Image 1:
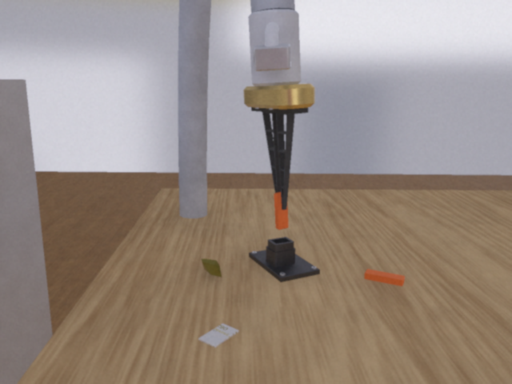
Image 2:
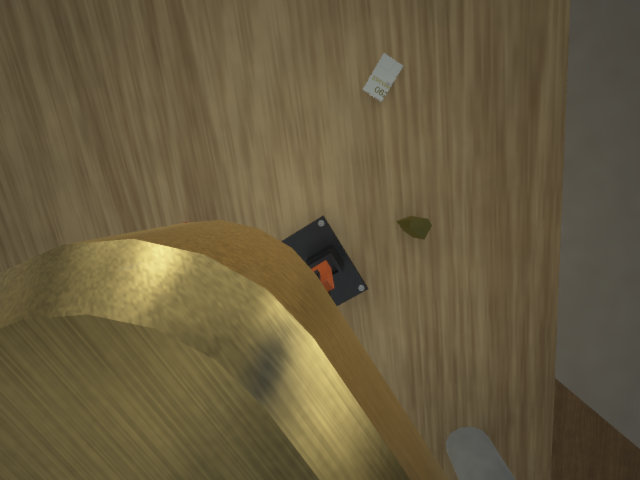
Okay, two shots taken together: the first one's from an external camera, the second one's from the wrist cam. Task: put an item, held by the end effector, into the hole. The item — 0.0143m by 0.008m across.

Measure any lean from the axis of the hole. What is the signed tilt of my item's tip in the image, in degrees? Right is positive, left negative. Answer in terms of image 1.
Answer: 4°

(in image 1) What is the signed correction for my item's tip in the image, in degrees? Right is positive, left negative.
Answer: -4°

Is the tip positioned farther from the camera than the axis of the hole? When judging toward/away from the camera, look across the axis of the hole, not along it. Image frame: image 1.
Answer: No
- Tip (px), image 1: (282, 228)
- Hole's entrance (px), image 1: (280, 240)
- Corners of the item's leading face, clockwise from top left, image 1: (276, 228), (285, 226), (287, 228), (279, 230)
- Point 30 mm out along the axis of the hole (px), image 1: (281, 218)
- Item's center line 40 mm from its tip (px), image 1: (280, 197)
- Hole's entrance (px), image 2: (323, 270)
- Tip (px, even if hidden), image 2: (321, 268)
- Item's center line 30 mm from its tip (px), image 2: (321, 280)
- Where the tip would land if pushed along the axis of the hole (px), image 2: (322, 261)
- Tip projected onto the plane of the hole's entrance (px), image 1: (281, 242)
